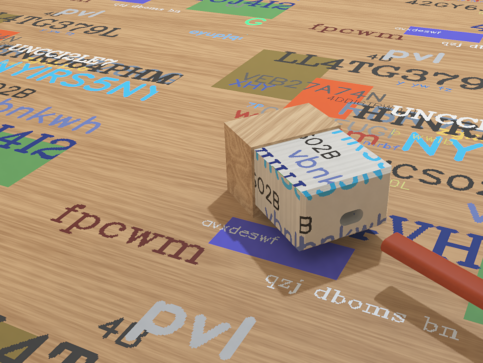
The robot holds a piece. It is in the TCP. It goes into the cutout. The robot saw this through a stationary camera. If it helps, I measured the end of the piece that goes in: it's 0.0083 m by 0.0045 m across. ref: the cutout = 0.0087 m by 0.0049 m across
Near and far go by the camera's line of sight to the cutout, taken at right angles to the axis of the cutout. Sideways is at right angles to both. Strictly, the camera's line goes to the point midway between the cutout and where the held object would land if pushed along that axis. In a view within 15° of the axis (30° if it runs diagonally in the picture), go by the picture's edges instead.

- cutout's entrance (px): [351, 217]

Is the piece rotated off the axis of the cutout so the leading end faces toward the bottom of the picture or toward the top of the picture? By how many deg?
10 degrees down

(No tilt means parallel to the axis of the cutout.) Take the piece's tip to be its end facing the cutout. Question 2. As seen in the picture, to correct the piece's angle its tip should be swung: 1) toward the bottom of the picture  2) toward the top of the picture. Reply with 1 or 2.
2
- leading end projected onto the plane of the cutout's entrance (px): [358, 214]

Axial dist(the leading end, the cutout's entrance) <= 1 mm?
no
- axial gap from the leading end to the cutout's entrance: 15.8 mm

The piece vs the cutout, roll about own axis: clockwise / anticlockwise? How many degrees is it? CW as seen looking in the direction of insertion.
0 degrees

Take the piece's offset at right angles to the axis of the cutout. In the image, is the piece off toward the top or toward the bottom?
Top

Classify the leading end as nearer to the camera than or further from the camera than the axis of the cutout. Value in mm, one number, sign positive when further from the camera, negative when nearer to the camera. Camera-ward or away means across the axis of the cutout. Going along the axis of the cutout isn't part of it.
+1.5

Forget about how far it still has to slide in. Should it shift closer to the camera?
Yes

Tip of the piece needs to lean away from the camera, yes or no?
Yes

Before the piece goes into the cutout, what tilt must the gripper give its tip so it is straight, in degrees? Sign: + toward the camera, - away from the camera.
-11°
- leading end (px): [389, 241]
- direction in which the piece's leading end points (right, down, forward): [-0.64, -0.39, 0.66]
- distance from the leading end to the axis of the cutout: 2.5 mm
